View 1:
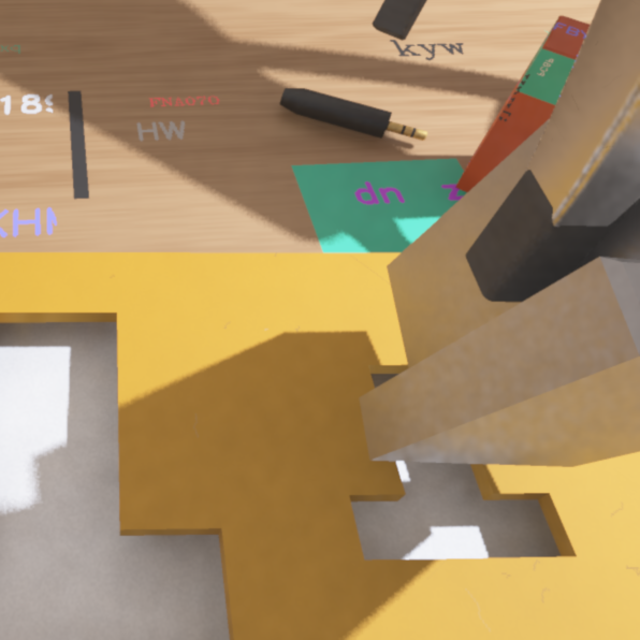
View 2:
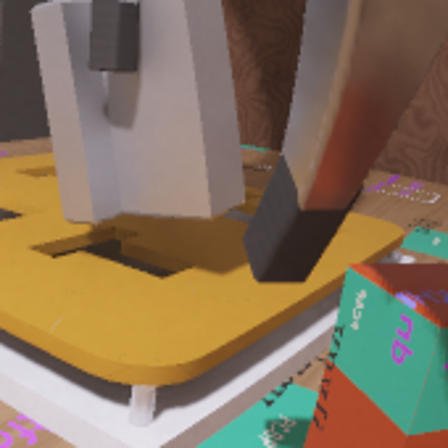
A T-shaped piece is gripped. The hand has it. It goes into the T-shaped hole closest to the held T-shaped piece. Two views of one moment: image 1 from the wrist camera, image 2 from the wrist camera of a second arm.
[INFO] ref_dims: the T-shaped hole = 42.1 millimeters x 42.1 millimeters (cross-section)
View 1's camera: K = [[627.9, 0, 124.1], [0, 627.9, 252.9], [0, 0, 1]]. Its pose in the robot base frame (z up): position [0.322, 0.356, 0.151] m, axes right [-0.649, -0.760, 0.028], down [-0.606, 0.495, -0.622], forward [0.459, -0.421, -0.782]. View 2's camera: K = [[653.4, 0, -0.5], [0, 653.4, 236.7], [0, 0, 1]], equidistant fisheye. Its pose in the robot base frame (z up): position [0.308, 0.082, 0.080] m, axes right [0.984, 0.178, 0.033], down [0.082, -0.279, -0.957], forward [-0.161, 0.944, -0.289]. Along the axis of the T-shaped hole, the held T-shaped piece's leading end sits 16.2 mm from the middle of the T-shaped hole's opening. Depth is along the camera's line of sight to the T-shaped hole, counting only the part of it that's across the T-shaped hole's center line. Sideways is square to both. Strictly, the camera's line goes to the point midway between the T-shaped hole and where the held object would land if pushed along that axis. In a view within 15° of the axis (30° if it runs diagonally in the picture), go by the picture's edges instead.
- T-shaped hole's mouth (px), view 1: [435, 452]
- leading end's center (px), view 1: [443, 360]
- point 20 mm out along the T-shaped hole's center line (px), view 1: [479, 412]
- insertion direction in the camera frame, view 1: [-0.03, 0.62, 0.78]
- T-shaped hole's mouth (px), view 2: [124, 252]
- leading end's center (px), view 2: [166, 209]
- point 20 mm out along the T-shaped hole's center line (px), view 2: [130, 187]
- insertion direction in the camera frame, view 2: [-0.03, 0.96, 0.29]
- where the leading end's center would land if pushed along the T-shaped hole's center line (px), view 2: [161, 264]
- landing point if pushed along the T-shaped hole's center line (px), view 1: [413, 395]
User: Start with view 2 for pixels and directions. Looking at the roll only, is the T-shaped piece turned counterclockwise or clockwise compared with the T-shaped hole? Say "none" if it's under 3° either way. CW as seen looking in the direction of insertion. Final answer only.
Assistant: none
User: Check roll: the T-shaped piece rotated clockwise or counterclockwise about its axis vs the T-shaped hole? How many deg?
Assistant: 1° clockwise
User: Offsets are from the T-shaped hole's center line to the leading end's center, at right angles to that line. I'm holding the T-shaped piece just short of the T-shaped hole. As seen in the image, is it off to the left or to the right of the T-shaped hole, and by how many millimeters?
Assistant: To the right, 11.2 mm
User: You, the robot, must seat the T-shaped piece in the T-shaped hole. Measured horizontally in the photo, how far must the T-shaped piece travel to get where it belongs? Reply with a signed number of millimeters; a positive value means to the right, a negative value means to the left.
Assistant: -11.2 mm
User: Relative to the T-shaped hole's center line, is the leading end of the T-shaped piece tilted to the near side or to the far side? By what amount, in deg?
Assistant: 1° to the near side
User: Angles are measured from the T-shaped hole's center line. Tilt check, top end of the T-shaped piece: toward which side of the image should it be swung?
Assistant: Right
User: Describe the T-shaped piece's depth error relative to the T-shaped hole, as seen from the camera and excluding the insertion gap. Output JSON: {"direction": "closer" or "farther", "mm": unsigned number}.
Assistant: {"direction": "closer", "mm": 7.1}
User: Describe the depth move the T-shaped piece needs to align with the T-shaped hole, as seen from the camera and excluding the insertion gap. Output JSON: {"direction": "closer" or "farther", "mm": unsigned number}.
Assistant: {"direction": "farther", "mm": 7.1}
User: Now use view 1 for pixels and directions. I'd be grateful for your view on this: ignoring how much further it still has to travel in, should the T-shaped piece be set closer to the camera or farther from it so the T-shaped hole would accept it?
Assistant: closer
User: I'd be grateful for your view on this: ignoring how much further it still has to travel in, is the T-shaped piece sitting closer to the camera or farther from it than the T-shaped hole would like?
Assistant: farther
